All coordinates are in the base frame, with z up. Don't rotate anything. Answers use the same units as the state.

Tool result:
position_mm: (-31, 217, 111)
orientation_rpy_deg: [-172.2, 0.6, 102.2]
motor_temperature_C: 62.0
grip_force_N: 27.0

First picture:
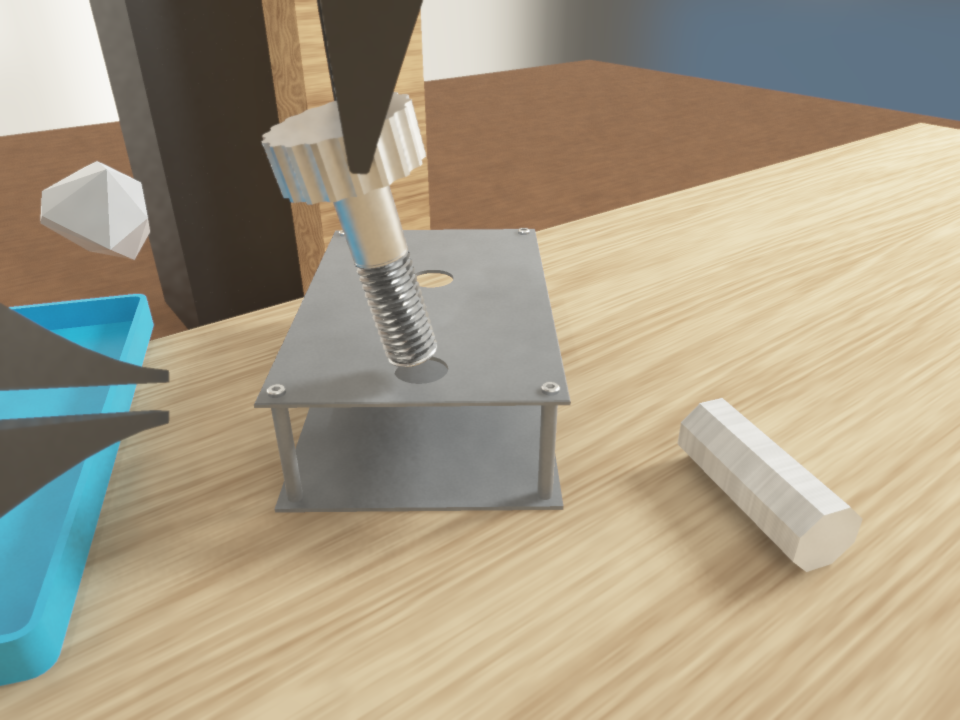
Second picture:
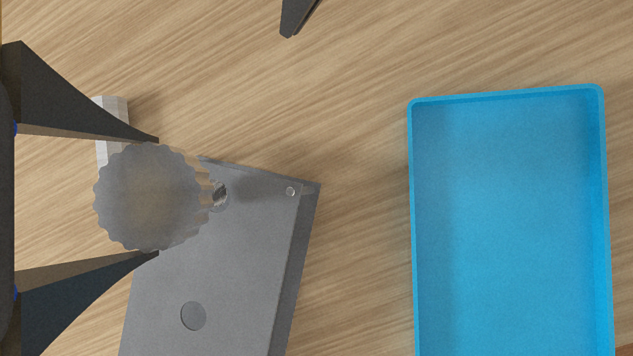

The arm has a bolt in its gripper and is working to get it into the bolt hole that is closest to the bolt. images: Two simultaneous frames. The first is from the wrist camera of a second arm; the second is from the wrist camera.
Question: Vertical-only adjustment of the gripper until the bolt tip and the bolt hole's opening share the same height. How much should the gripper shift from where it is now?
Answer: (0, 0, -8)
